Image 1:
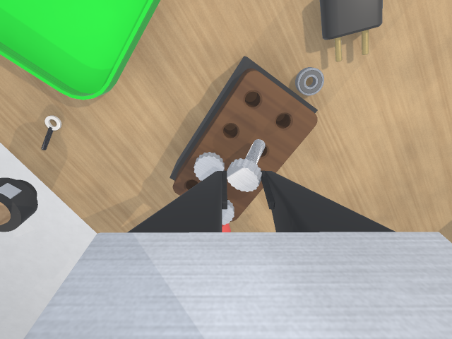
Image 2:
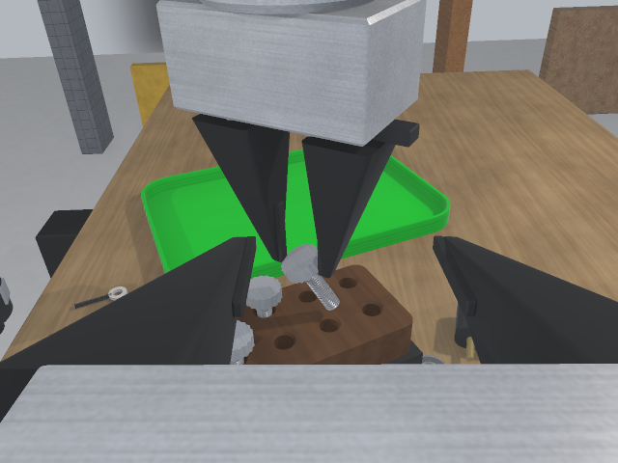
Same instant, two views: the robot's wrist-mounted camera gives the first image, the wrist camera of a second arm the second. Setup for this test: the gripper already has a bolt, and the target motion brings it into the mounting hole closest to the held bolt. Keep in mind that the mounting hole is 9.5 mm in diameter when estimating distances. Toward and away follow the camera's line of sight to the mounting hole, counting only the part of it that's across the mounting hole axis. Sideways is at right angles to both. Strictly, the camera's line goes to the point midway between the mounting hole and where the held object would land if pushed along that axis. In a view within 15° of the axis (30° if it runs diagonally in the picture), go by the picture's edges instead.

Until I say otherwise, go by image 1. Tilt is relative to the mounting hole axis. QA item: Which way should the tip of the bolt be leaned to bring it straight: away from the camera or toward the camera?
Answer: The tip should be leaned 8.1° away from the camera.
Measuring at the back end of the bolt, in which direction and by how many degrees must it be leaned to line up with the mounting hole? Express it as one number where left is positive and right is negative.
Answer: -26.7°
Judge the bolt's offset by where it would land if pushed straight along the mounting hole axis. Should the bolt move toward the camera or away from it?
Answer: away
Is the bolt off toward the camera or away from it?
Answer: toward
